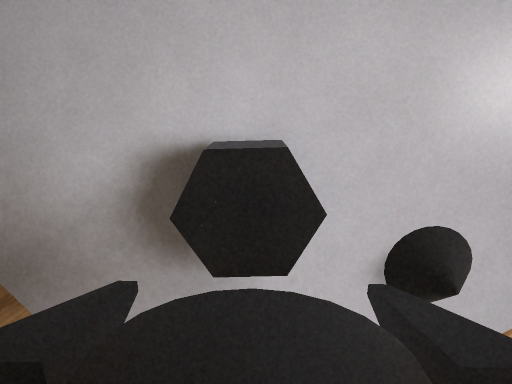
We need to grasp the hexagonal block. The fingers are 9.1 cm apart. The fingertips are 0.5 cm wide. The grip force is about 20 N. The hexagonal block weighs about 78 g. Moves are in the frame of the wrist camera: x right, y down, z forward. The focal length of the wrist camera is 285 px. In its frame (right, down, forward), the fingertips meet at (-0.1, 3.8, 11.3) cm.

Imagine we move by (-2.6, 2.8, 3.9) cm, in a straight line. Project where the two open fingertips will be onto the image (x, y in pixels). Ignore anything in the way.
(119, 314) and (290, 316)

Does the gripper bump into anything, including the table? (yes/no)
no

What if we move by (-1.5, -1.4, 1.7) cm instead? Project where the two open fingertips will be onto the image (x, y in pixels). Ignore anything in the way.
(121, 241) and (320, 244)

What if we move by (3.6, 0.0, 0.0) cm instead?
(228, 285) and (458, 288)
